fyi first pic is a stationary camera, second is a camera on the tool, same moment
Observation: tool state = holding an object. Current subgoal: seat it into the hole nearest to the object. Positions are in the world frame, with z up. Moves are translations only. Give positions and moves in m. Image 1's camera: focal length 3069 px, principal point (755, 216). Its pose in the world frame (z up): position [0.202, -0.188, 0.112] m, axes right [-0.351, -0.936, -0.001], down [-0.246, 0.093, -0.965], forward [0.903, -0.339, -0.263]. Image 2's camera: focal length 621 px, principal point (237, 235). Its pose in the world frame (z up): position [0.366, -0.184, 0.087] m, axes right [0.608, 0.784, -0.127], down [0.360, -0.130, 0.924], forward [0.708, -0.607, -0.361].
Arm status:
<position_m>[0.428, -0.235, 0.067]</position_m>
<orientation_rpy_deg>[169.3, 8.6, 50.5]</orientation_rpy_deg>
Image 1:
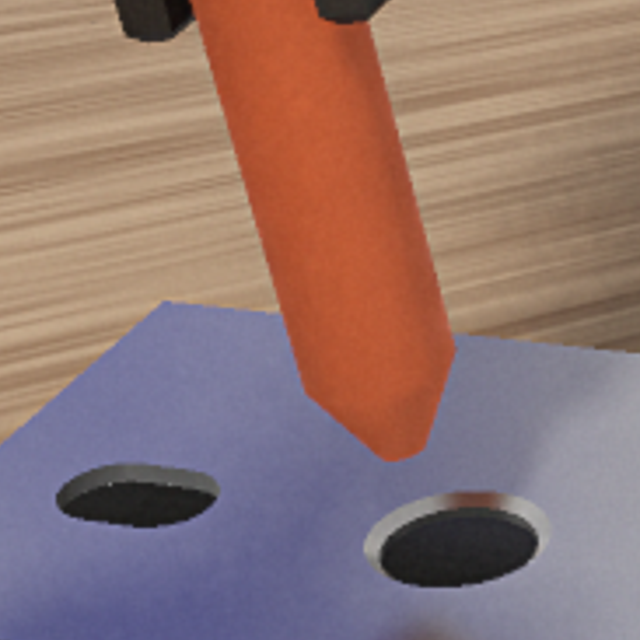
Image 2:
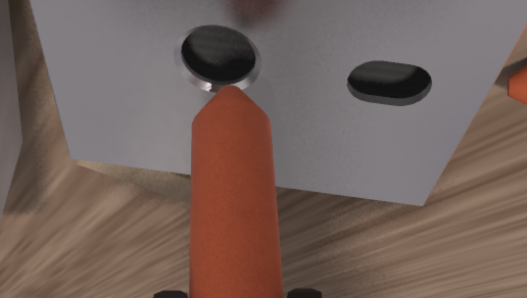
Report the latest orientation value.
[169.3, 8.6, 50.5]

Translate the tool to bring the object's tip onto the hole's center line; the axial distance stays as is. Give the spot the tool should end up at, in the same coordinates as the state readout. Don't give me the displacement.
[0.427, -0.238, 0.067]

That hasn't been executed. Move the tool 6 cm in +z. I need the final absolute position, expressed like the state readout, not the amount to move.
[0.428, -0.235, 0.127]
